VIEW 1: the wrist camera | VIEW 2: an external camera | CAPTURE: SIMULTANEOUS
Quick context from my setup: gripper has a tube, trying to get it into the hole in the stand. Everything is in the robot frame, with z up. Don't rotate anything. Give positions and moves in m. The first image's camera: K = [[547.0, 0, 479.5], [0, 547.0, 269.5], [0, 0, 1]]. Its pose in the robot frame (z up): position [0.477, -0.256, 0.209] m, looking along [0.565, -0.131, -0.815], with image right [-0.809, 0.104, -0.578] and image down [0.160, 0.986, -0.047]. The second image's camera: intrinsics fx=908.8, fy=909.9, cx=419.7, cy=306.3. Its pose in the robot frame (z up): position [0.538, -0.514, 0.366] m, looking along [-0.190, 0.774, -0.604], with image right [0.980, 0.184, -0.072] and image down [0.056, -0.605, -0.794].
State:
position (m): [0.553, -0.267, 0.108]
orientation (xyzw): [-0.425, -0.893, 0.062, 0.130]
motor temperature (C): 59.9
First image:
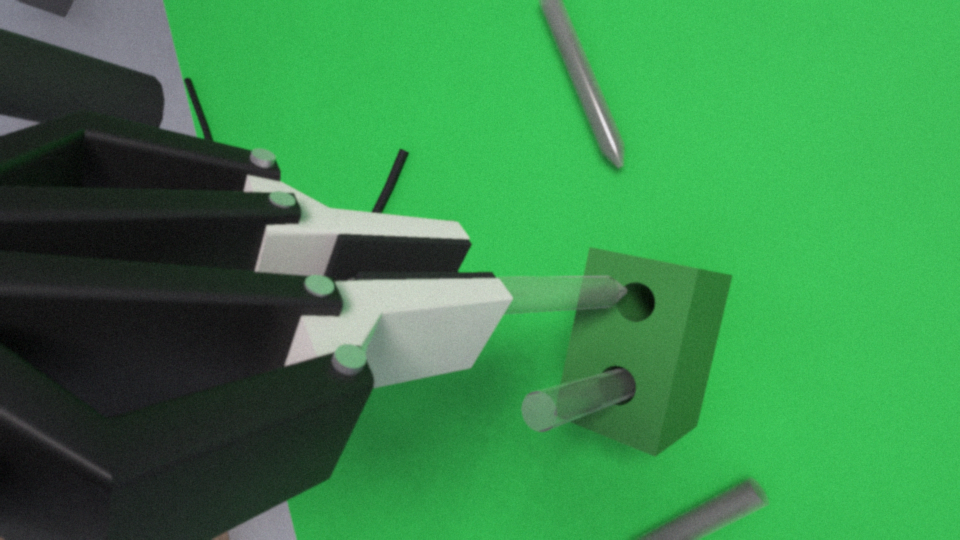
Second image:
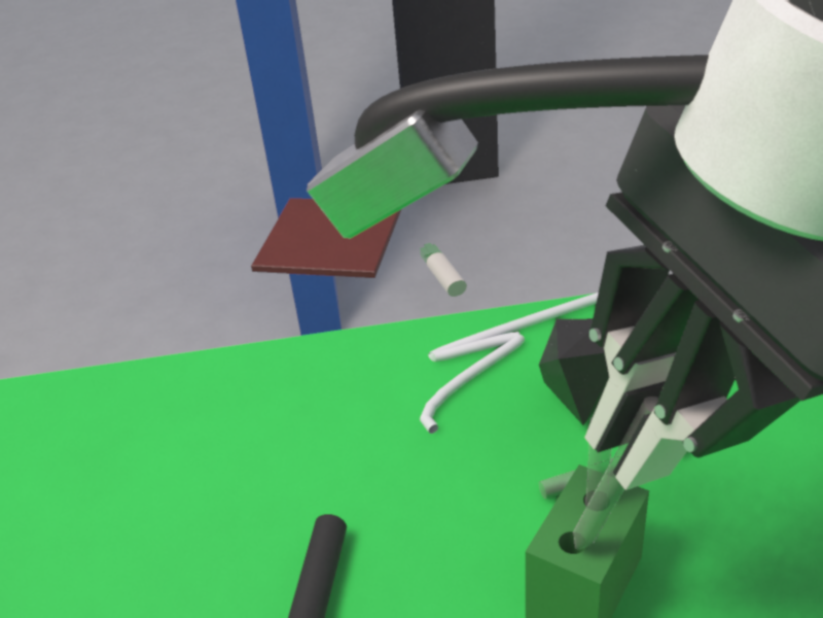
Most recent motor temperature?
59.9 C

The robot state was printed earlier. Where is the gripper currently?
[0.553, -0.267, 0.108]

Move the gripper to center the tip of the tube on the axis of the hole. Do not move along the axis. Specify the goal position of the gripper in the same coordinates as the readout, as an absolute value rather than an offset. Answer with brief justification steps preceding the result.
Now at [0.553, -0.267, 0.108]
Move by [-0.002, 0.004, 0.000]
x: 0.553 - 0.002 = 0.551
y: -0.267 + 0.004 = -0.263
z: 0.108 + 0.000 = 0.108
Answer: [0.551, -0.263, 0.108]
